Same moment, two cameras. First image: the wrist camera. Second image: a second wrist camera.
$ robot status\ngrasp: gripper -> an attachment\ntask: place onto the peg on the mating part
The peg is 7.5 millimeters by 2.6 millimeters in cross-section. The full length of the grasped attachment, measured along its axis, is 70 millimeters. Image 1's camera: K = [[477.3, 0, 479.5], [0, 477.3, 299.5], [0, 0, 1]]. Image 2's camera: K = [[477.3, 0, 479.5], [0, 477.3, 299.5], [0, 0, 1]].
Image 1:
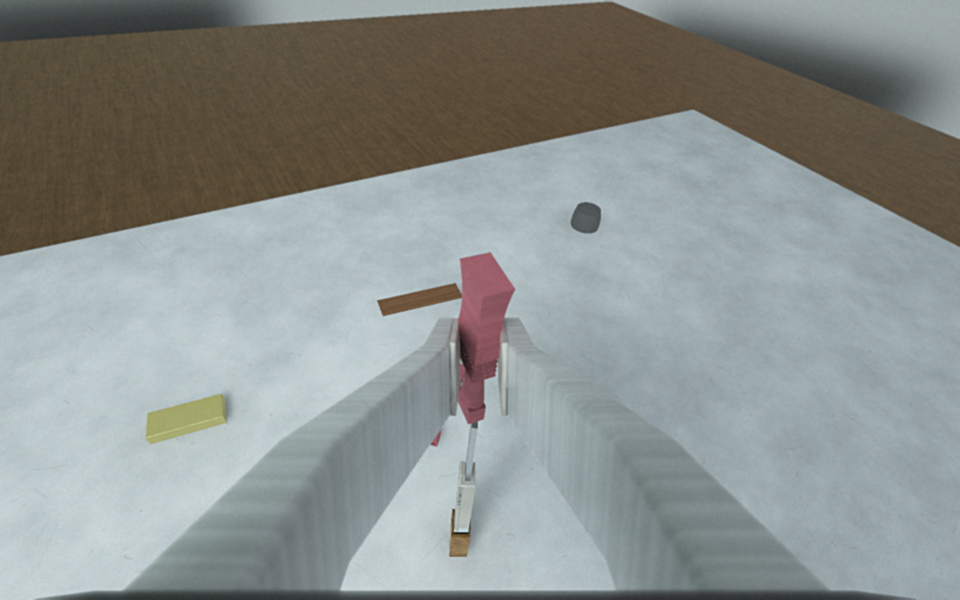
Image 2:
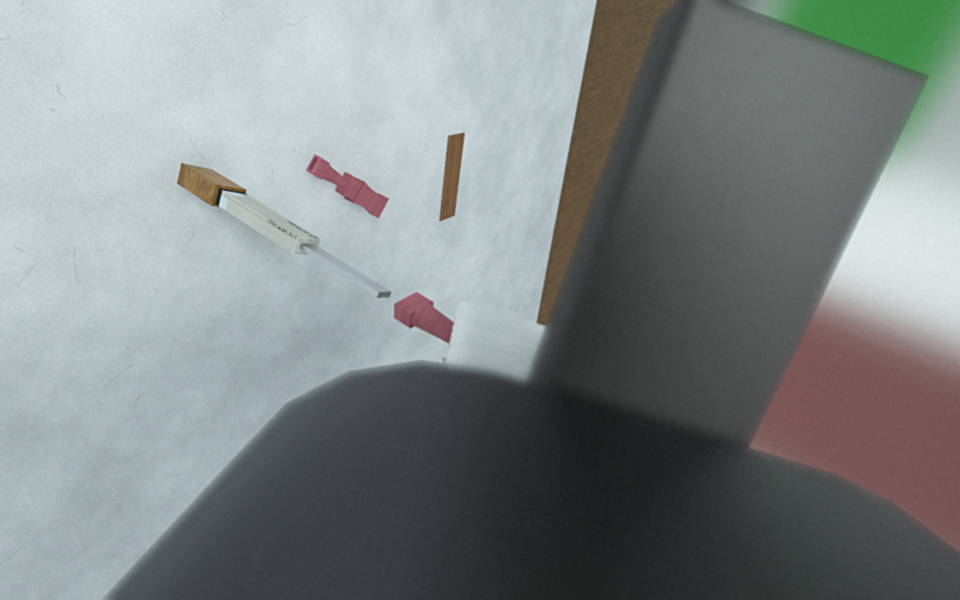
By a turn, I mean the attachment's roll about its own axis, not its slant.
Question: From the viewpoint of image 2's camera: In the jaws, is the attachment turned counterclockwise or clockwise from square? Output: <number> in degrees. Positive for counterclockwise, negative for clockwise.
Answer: +23.0

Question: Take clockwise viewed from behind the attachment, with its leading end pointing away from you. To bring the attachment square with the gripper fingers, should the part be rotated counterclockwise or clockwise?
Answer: Clockwise

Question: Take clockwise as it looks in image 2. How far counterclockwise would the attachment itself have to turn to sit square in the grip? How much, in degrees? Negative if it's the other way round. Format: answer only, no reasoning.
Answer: -23.0

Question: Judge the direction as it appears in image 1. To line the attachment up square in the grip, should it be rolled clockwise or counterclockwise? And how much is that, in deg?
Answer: Clockwise, 23.0 degrees
